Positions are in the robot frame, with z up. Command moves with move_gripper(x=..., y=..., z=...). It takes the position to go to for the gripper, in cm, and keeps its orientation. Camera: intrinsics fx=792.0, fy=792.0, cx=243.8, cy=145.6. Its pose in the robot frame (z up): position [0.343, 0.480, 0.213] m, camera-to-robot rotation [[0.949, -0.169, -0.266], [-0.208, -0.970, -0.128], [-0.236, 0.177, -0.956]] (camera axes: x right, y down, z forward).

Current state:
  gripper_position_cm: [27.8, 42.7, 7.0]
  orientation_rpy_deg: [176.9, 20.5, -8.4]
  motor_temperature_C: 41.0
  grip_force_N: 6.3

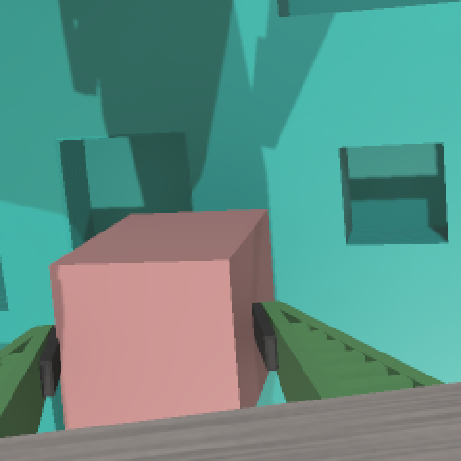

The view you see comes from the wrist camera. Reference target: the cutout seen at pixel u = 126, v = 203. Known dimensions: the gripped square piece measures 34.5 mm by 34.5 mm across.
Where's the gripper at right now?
[27.8, 42.7, 7.0]
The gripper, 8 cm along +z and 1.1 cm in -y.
move_gripper(x=27.8, y=41.6, z=15.0)
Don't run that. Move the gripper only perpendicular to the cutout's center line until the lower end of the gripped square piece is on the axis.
move_gripper(x=25.8, y=44.7, z=7.0)
